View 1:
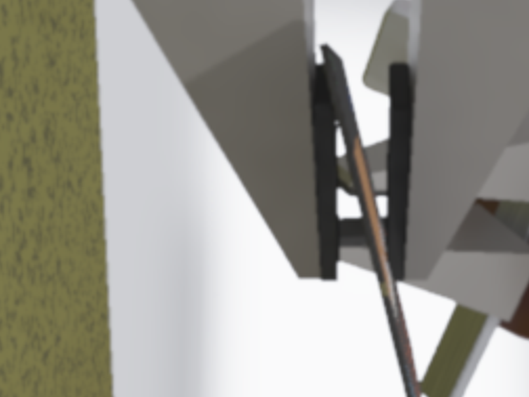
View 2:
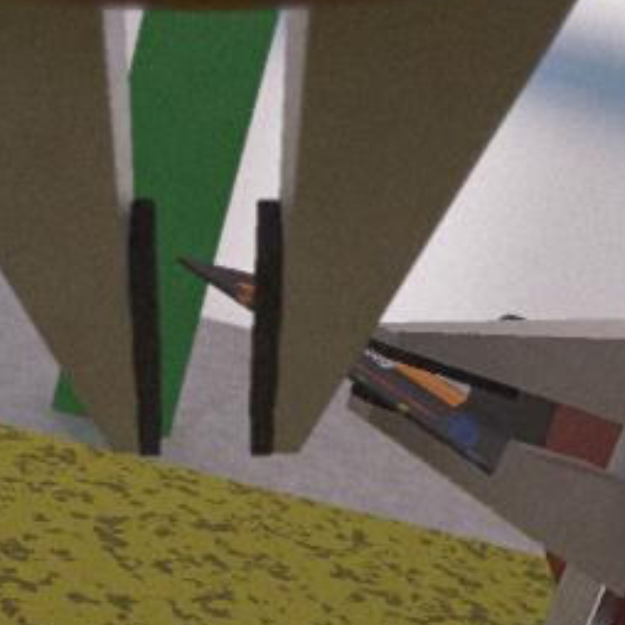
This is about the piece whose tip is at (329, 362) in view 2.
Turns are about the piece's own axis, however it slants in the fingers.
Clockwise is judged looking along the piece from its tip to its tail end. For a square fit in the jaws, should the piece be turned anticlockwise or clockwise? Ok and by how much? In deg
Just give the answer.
Anticlockwise, 14°
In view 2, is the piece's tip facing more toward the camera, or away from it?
Toward
